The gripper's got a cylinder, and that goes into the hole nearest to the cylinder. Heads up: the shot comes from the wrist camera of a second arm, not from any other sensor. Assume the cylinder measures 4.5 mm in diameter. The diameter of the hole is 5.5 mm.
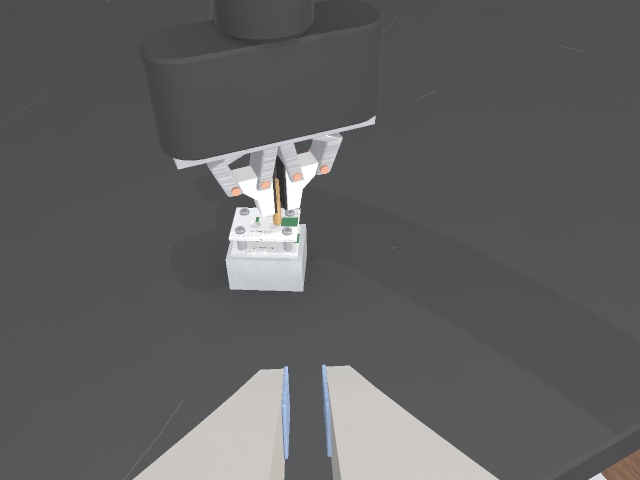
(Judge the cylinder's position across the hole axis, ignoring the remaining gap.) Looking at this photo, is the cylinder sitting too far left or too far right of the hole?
It's sitting too far right.

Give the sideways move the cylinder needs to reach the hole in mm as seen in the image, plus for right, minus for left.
-2 mm
